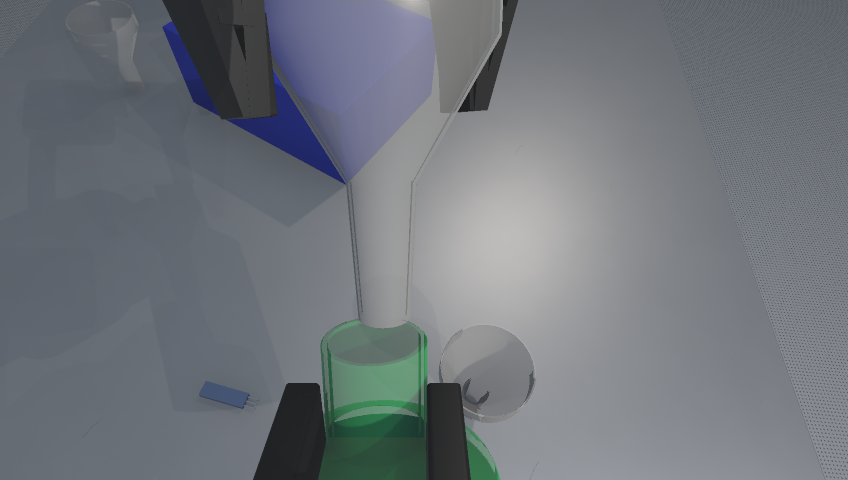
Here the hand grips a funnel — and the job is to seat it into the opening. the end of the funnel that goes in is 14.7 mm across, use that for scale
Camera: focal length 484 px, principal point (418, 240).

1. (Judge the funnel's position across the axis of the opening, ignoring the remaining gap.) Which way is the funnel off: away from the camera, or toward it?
away
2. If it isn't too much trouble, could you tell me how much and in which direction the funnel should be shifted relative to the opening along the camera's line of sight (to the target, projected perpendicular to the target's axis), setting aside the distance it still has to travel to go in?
10.1 mm toward the camera
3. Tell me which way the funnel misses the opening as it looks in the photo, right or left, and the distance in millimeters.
Right, 2.3 millimeters
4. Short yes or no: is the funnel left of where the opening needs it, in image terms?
No
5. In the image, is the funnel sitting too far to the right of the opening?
Yes
